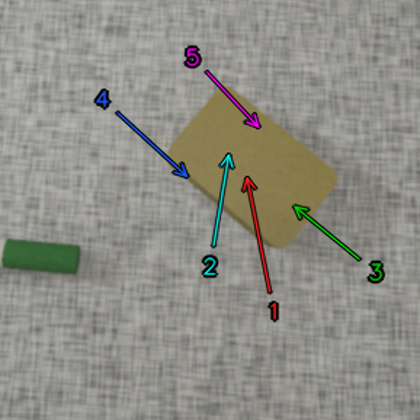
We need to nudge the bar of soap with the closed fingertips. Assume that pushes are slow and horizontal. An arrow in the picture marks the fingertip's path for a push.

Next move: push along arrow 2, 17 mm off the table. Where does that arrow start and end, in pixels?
From (213, 245) to (228, 155)

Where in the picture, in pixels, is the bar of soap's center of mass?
(248, 167)

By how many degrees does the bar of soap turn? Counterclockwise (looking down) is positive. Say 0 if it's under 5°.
-29
